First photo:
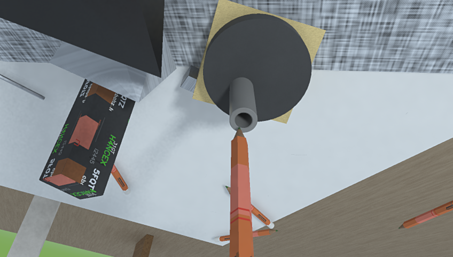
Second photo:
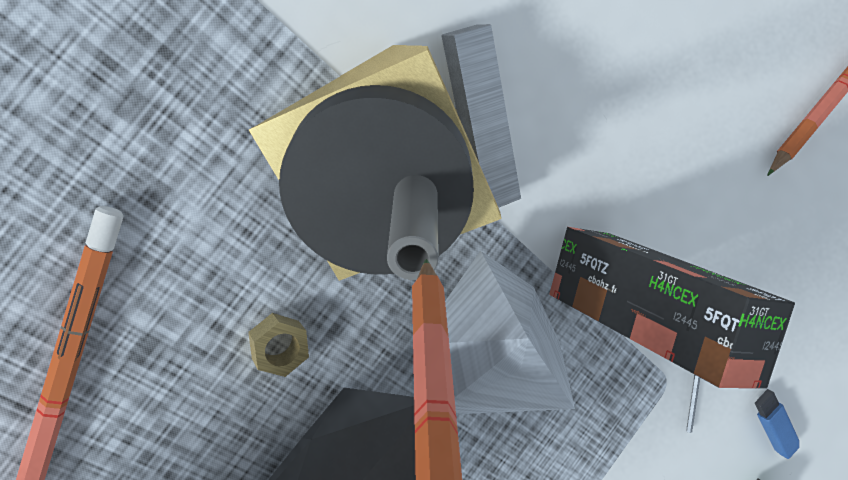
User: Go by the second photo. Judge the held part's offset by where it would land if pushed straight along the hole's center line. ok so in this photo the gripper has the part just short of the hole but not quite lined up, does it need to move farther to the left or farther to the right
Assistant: farther to the left
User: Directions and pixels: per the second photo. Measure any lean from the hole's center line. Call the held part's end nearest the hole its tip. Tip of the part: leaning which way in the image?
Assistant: Left
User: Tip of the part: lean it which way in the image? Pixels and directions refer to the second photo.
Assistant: Right
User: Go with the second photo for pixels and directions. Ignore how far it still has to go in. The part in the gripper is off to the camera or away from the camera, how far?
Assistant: To the camera, 0.6 mm.
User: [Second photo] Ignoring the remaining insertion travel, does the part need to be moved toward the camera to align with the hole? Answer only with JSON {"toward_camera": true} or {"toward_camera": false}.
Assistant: {"toward_camera": false}
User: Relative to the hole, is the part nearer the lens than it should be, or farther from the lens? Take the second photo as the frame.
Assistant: Nearer
